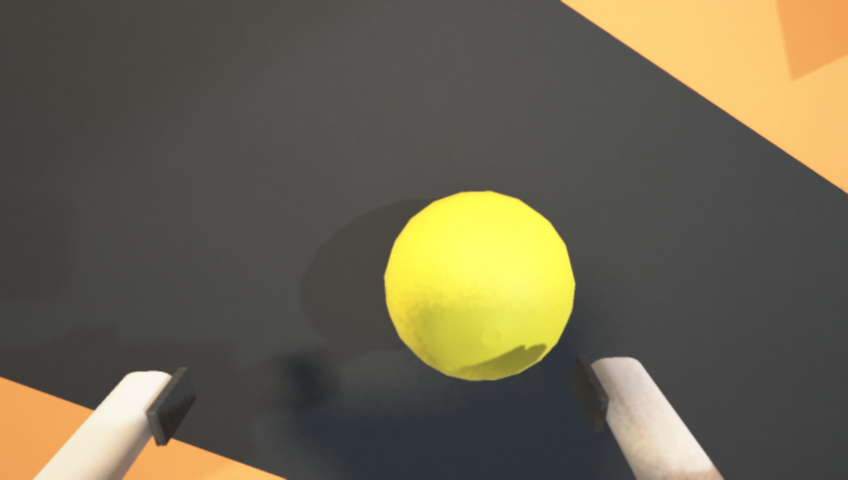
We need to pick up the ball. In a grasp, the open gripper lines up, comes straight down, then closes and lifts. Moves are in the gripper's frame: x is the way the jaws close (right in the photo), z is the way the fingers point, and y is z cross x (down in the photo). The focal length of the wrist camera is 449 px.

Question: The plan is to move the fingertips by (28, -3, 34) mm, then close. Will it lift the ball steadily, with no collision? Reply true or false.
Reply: true

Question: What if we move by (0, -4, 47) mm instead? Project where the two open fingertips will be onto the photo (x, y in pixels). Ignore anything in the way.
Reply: (255, 276) and (529, 268)

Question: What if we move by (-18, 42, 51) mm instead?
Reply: (230, 382) and (471, 374)

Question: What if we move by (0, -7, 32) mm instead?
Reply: (236, 292) and (542, 283)
